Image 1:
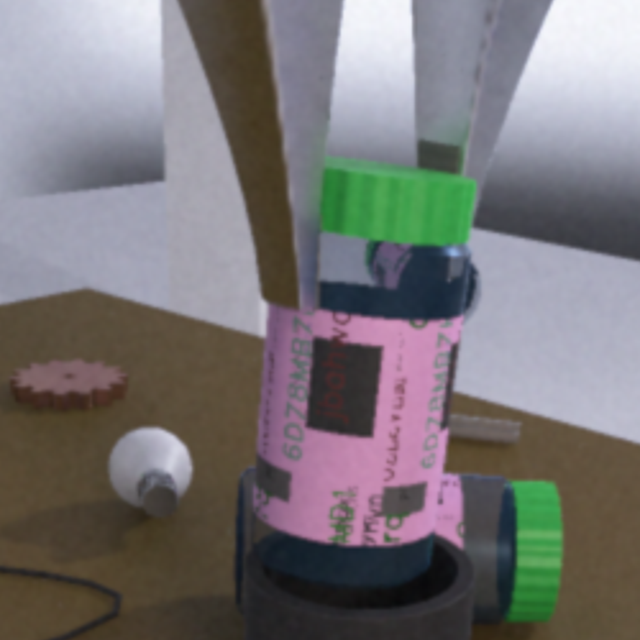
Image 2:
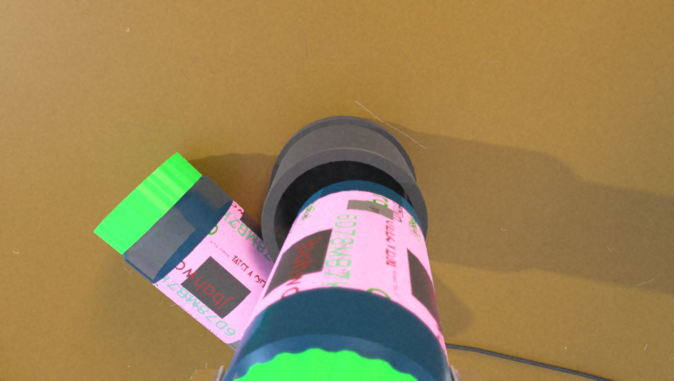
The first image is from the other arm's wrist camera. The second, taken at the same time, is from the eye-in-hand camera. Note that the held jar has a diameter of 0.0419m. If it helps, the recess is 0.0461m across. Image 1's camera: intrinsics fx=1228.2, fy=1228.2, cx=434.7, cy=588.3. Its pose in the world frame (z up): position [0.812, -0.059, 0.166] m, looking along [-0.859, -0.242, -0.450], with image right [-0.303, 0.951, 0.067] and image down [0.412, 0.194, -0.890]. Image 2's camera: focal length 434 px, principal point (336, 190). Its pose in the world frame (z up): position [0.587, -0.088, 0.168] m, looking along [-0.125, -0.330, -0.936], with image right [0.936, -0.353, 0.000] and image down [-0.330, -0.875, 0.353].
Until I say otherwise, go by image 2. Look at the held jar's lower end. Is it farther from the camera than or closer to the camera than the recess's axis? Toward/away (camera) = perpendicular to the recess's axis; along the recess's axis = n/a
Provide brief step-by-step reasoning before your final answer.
Image 2: leading end at (357, 239), recess at (344, 228)
Image 1: leading end at (340, 557), recess at (360, 563)
Let g be the gap along the axis, d the offset away from image 2's camera, and s the offset to the right in image 2
s ≈ 3.9 mm
In image 2 it looks 3.6 mm out along the axis: 0.43 g + 0.9 d - 0.03 s = 3.6
In image 1 it looks 1.3 mm out along the axis: 0.9 g + 0.26 d - 0.35 s = 1.3
Solving: g = 2.1 mm, d = 3.2 mm
Answer: Farther
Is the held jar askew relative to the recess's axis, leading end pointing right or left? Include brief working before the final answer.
Leading end at (357, 239)
50 mm back along its center line: (344, 344)
If it were straight, that would be at (367, 345)
The difference has a component of 22.9 px left
At about 4.64 px/mm, that's 22.9 / 4.64 = 4.9 mm
Its back end leans asin(4.9 / 50) = 6° that way, so its leading end points right
Answer: Right
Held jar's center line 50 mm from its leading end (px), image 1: (362, 344)
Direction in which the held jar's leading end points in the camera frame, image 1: [-0.13, 0.92, 0.38]
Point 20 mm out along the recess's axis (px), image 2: (345, 259)
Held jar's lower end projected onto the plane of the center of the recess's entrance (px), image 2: (357, 236)
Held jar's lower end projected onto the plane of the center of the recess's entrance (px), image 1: (339, 565)
